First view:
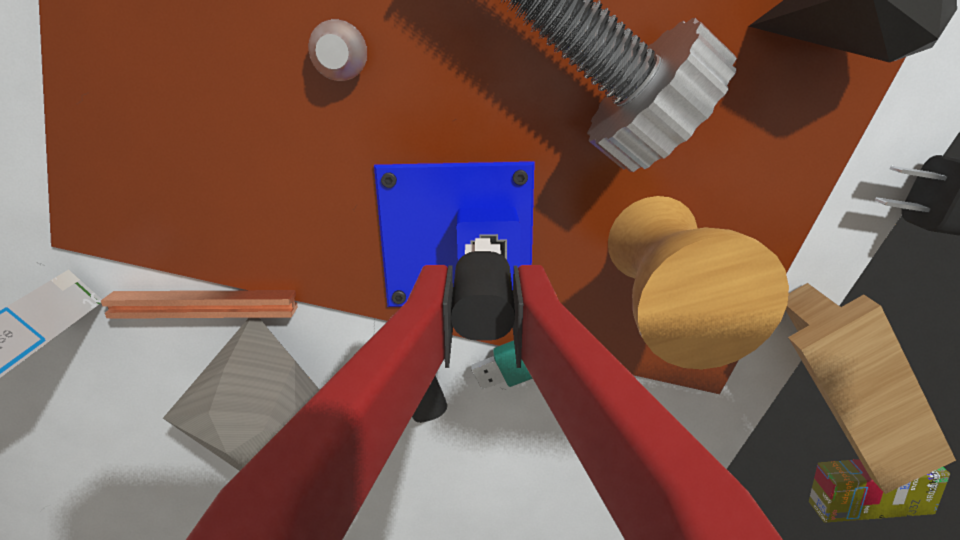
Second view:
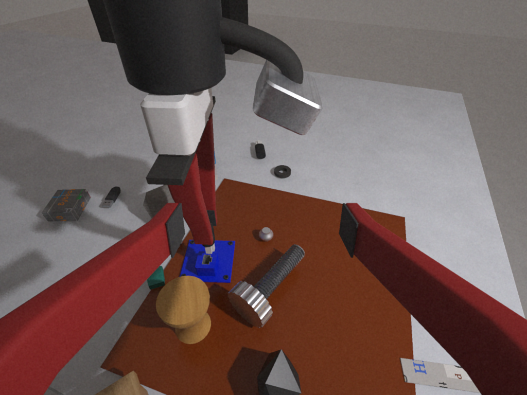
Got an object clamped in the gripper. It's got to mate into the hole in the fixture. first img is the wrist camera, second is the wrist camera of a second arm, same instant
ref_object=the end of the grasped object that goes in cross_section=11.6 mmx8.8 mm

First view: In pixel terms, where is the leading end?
[482, 253]

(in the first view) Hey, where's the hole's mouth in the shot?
[488, 250]

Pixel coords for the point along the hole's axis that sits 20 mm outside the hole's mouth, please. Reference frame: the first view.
[491, 272]

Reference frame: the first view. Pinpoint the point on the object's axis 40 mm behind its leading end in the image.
[482, 308]

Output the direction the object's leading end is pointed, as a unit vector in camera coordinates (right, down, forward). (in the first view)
[0.00, -0.40, 0.92]

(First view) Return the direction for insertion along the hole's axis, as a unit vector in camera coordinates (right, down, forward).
[-0.03, -0.40, 0.91]

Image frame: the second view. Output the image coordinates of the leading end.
[209, 249]

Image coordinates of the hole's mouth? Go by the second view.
[206, 259]

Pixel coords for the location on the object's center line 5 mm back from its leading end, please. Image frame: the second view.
[209, 247]

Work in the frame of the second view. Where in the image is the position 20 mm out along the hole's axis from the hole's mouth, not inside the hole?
[204, 249]

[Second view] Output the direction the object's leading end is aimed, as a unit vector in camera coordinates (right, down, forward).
[-0.01, 0.74, 0.68]

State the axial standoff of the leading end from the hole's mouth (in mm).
15.7 mm

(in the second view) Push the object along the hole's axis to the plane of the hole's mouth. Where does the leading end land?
[211, 257]

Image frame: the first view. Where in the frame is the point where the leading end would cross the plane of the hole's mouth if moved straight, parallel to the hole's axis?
[481, 236]

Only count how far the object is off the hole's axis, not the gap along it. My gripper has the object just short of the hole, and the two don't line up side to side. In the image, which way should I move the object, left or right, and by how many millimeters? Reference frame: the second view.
Left, 6.1 mm

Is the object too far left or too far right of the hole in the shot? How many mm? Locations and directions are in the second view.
Right, 6.1 mm

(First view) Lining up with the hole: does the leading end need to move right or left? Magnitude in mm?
Right, 2.3 mm

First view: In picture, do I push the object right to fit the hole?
Yes
